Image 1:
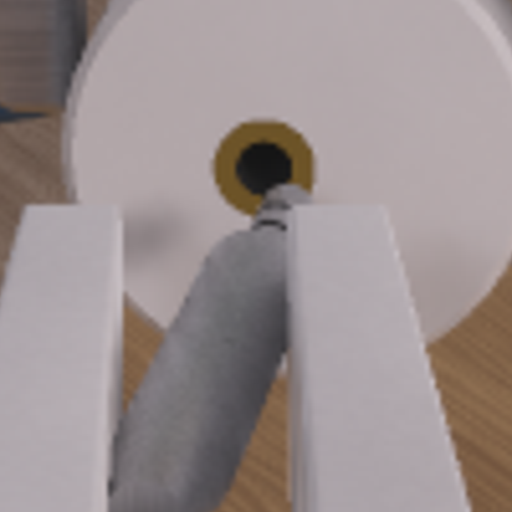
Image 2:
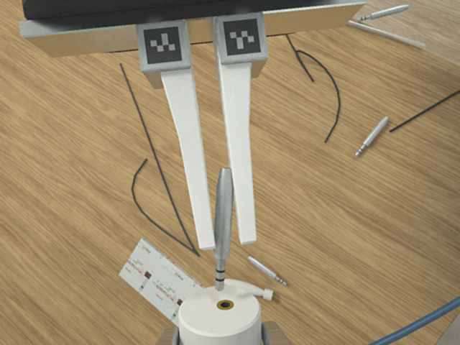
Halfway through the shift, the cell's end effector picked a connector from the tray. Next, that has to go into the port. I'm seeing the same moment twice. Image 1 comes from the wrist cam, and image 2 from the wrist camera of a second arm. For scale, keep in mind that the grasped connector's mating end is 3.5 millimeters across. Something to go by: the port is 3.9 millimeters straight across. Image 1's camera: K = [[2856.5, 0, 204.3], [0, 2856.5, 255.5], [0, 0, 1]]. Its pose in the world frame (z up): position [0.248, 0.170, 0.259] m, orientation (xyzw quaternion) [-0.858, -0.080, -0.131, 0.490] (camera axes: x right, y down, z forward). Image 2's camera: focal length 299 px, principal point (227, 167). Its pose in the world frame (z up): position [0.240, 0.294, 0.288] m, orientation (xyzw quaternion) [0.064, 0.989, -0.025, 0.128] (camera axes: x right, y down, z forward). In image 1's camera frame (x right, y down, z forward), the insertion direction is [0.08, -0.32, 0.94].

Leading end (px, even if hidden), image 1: (289, 206)
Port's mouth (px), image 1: (264, 168)
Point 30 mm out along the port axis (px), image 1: (231, 318)
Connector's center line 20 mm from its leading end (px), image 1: (239, 316)
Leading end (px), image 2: (219, 289)
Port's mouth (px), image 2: (225, 304)
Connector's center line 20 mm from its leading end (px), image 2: (222, 240)
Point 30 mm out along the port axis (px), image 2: (222, 232)
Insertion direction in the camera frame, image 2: [0.04, 0.99, 0.14]
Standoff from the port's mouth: 6.3 mm
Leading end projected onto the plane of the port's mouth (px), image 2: (220, 304)
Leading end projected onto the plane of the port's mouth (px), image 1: (294, 179)
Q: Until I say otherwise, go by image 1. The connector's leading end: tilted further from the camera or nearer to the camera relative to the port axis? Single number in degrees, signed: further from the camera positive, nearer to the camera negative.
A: -2.6
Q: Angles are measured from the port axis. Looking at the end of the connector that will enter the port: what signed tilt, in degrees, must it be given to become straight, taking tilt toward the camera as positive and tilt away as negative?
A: -2.6°
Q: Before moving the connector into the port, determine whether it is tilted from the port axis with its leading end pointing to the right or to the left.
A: Right
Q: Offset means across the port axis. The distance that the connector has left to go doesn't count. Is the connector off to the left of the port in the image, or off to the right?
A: It's off to the right.
